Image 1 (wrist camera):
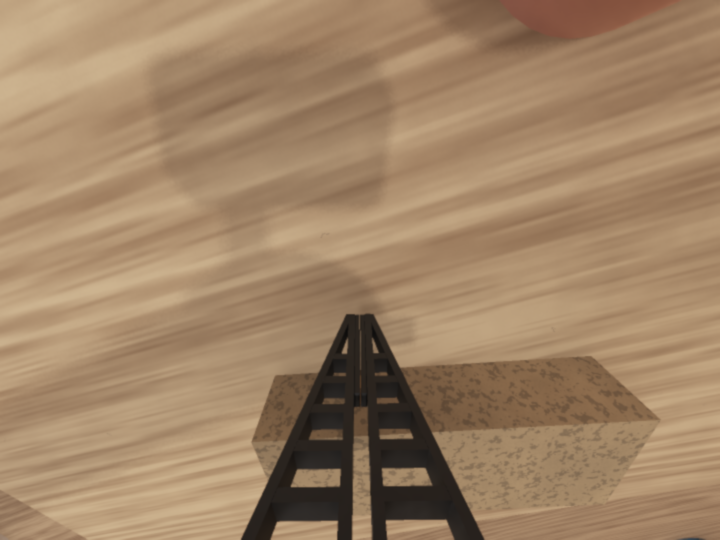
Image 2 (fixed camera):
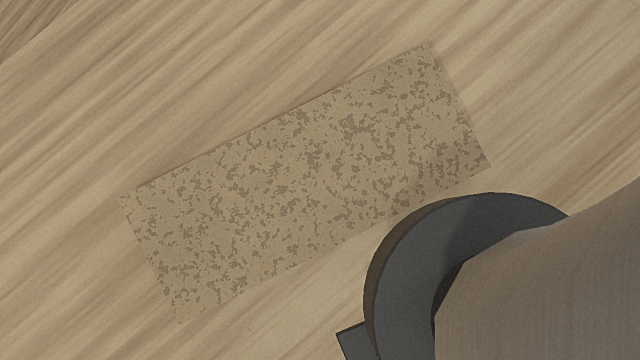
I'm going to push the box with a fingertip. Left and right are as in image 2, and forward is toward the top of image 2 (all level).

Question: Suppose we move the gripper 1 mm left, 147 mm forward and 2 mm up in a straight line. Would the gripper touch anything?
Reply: Yes.
